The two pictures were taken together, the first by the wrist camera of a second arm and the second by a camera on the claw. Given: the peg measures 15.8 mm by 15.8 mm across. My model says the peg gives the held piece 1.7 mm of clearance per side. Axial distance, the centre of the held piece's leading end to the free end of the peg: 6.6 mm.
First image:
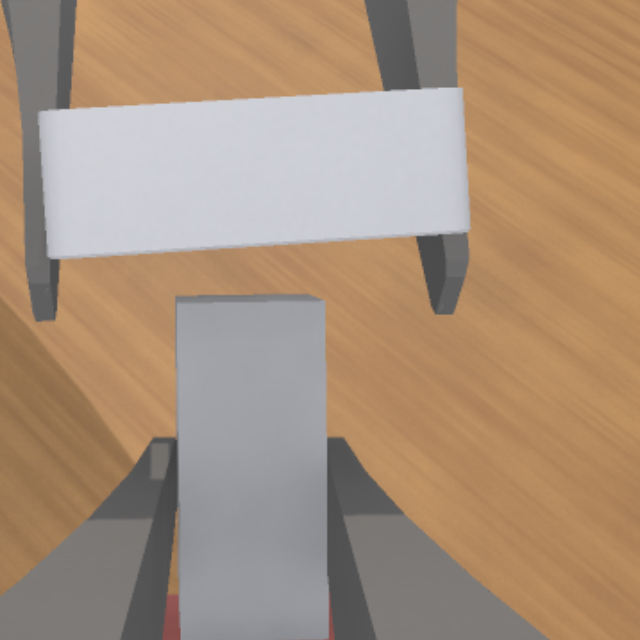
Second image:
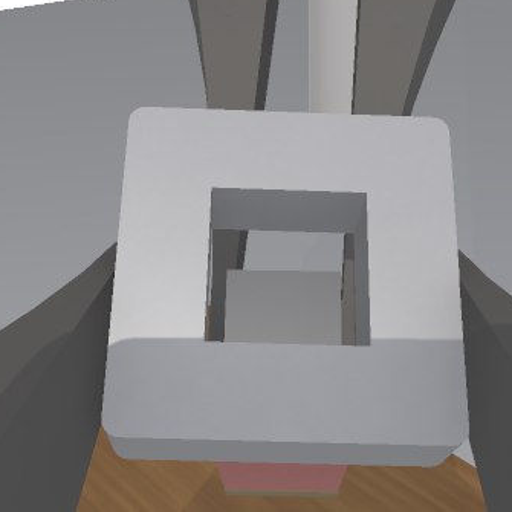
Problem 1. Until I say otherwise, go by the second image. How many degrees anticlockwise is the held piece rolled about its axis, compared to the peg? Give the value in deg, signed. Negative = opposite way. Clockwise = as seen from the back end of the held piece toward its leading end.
0
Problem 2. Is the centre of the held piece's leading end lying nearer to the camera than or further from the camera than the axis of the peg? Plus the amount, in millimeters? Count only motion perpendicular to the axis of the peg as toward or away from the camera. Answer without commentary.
Further, 1.8 mm
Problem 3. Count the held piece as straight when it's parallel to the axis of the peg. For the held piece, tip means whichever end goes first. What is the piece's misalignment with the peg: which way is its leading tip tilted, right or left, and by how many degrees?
Left, 3 degrees
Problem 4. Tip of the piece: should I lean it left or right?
Right.
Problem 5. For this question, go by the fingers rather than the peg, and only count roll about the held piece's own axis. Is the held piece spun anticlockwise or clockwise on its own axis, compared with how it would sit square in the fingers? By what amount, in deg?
0°
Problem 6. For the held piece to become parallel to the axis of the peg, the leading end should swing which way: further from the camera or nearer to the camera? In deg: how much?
Further, 1°
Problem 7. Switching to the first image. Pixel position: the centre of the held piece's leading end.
[247, 240]
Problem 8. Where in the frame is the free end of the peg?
[245, 298]
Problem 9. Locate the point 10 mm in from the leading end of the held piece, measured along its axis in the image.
[242, 150]
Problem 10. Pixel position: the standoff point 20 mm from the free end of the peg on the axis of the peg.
[243, 120]
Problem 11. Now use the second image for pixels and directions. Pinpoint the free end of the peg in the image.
[283, 326]
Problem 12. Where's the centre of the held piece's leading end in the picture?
[282, 300]
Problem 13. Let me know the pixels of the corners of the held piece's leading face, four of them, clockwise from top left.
[137, 153], [429, 163], [447, 467], [111, 459]
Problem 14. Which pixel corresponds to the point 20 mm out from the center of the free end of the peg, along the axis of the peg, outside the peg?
[283, 282]
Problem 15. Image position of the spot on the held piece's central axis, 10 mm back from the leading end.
[286, 275]
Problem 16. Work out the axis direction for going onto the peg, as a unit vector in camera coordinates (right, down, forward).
[0.00, 0.45, 0.89]
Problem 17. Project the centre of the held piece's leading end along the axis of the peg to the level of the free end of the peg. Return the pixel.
[282, 313]
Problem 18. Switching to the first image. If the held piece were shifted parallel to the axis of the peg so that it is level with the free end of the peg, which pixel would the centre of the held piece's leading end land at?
[248, 298]
